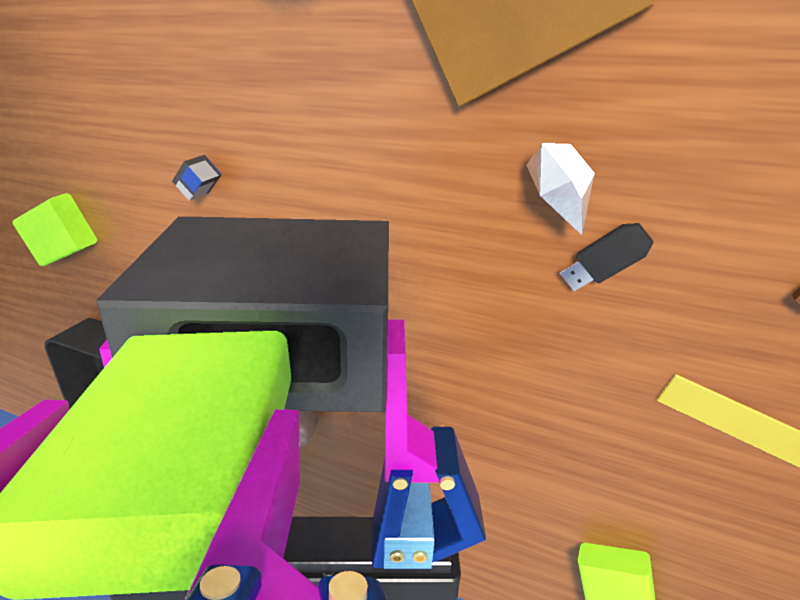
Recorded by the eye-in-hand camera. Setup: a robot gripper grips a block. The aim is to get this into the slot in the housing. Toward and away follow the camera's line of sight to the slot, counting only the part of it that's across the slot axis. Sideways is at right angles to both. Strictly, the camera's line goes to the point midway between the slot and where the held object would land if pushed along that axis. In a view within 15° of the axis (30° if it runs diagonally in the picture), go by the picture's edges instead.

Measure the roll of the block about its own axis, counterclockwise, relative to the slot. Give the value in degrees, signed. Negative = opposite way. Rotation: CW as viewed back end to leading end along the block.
2
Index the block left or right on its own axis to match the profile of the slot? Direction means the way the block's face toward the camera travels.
right
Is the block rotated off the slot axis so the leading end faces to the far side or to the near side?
far side
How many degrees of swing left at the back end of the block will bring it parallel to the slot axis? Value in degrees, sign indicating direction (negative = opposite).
0
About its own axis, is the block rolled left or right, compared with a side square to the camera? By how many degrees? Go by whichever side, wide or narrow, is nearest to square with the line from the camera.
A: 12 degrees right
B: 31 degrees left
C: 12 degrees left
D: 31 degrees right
B
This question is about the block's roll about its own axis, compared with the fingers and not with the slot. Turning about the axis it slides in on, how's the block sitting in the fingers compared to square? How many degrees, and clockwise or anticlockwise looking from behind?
3 degrees anticlockwise
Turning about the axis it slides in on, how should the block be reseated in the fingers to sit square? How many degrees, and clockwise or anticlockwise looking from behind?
3 degrees clockwise
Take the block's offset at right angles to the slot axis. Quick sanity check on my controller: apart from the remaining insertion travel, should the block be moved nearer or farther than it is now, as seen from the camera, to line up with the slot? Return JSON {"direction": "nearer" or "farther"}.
{"direction": "nearer"}
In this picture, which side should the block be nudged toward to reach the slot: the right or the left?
It should be nudged toward the right.
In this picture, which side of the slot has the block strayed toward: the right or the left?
It has strayed toward the left.
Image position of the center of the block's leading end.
(210, 362)
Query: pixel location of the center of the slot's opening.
(259, 358)
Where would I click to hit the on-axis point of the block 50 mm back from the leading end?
(135, 511)
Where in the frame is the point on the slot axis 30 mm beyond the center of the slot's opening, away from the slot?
(230, 439)
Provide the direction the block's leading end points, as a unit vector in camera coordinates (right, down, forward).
[-0.05, -0.42, 0.90]
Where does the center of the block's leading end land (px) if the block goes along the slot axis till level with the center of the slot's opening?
(212, 359)
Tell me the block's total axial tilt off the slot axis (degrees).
4 degrees
